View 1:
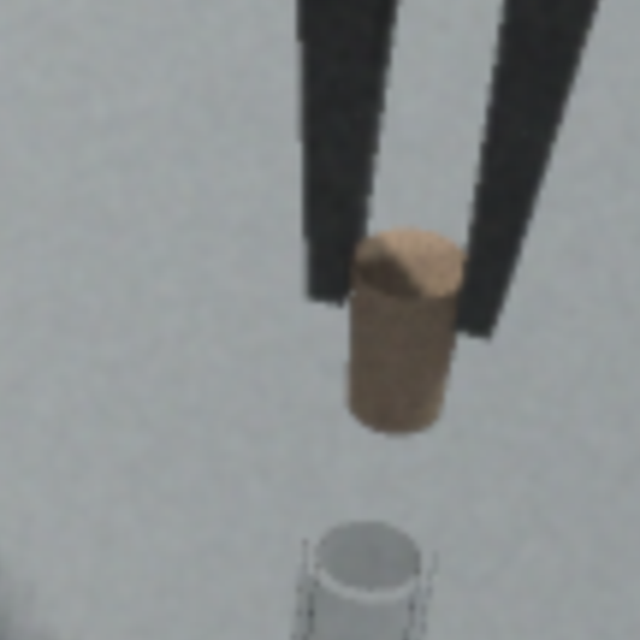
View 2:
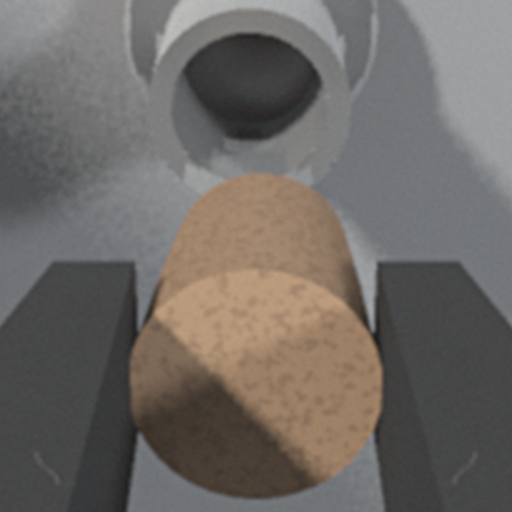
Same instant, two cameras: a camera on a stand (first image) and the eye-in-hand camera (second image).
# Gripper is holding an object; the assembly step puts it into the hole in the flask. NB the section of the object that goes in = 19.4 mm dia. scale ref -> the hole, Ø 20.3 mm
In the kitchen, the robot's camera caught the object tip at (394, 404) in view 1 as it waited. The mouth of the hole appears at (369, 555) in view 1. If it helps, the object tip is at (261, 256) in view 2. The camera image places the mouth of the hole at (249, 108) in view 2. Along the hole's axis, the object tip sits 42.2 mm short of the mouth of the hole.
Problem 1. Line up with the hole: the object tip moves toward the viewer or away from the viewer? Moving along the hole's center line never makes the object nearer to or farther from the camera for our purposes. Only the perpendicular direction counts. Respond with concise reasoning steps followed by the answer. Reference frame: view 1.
View 1: leading end at (394, 404), hole at (369, 555)
View 2: leading end at (261, 256), hole at (249, 108)
Let g be the gap along the axis, d the offset away from view 1's camera, and s the offset to the right in view 1
s ≈ 0.7 mm
In view 1 it looks 27.9 mm out along the axis: 0.75 g + 0.67 d = 27.9
In view 2 it looks 15.0 mm out along the axis: 0.24 g - 0.96 d - 0.16 s = 15.0
Solving: g = 41.9 mm, d = -5.3 mm
Final answer: away

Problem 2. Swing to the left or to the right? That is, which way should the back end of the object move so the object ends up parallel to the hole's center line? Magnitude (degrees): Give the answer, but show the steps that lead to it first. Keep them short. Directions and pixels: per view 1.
Leading end at (394, 404)
30 mm back along its center line: (410, 271)
If it were straight, that would be at (413, 272)
The difference has a component of 3.6 px to the left
At about 5.65 px/mm, that's 3.6 / 5.65 = 0.6 mm
Its back end leans asin(0.6 / 30) = 1° that way, so its leading end points to the right
Final answer: right, 1°
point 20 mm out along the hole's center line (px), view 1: (380, 477)
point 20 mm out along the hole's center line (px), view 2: (248, 149)
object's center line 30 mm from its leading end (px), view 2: (255, 380)
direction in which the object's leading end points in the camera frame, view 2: [0.02, -0.39, 0.92]
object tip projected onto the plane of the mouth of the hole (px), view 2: (260, 147)
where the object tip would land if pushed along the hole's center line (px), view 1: (370, 574)

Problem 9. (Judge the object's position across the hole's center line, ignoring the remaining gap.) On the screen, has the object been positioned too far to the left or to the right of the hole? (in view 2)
It has been positioned too far to the right.
